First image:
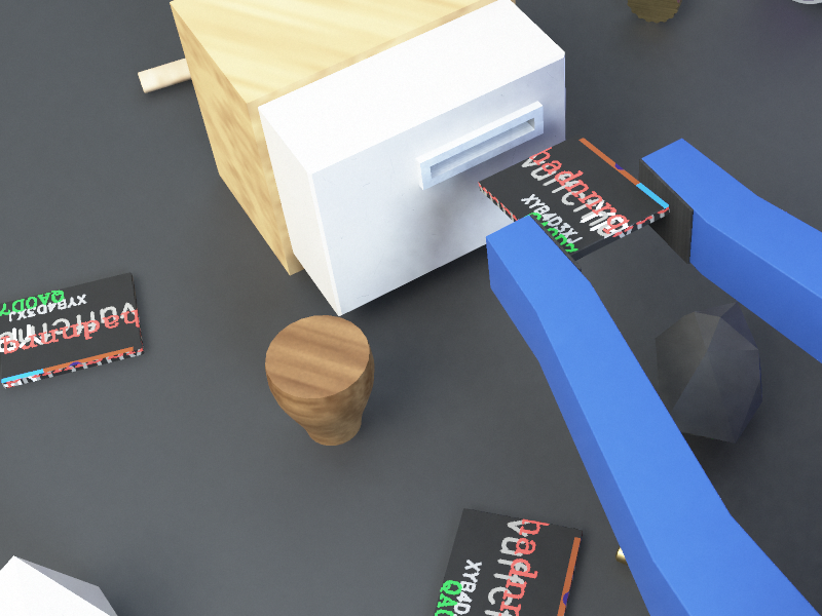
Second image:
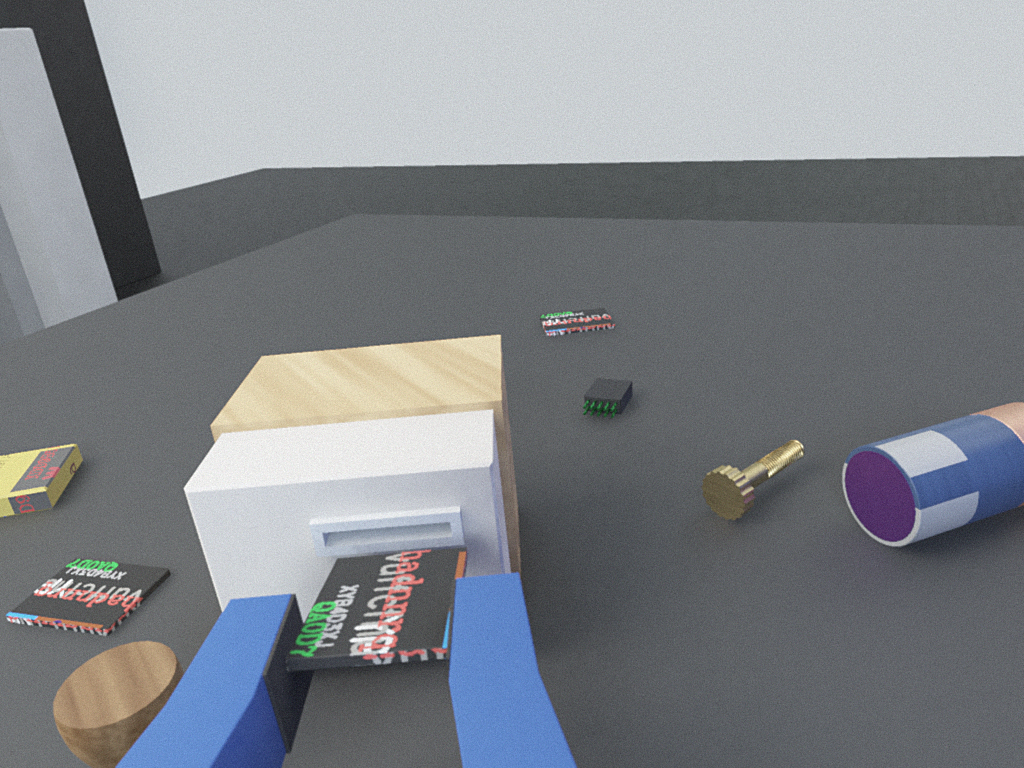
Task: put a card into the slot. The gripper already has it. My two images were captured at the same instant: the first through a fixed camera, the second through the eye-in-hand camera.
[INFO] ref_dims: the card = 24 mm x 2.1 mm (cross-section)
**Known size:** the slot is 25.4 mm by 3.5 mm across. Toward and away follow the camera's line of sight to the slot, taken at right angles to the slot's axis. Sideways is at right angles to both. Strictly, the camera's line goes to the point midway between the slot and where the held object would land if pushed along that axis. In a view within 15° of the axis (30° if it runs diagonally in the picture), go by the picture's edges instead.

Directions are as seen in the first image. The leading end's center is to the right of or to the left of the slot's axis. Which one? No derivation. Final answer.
right
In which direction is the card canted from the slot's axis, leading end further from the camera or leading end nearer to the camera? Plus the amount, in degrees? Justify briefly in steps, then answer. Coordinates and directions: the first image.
Leading end at (529, 161)
30 mm back along its center line: (610, 231)
If it were straight, that would be at (613, 251)
The difference has a component of 14.9 px nearer to the camera
At about 2.88 px/mm, that's 14.9 / 2.88 = 5.2 mm
Its back end leans asin(5.2 / 30) = 10° that way, so its leading end points further from the camera
Answer: further, 10°
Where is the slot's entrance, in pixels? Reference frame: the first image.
(483, 147)
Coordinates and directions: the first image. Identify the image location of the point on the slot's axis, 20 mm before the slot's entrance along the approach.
(535, 204)
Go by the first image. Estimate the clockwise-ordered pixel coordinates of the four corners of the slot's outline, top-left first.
(430, 166), (534, 117), (534, 129), (431, 178)
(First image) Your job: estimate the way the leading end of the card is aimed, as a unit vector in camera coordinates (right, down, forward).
[-0.45, -0.52, 0.73]
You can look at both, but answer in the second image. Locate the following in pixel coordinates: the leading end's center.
(402, 557)
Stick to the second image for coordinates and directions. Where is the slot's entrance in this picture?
(387, 534)
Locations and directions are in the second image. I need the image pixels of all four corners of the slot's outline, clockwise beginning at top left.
(321, 532), (450, 521), (452, 536), (325, 547)
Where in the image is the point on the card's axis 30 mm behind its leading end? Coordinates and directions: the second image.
(371, 651)
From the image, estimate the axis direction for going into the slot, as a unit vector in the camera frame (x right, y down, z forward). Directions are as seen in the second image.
[-0.02, -0.41, 0.91]
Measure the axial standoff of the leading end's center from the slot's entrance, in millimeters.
10.7 mm
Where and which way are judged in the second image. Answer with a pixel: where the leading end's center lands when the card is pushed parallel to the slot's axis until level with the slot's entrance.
(408, 523)
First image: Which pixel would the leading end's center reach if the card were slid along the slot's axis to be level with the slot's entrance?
(501, 131)
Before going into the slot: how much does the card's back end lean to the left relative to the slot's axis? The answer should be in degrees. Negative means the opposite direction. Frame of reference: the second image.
4
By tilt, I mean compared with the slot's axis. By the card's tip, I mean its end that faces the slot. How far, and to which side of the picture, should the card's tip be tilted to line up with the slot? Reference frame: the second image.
4° to the left
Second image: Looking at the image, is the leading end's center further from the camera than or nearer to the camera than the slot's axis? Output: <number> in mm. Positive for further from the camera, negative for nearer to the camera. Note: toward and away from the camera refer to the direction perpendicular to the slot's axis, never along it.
-3.4
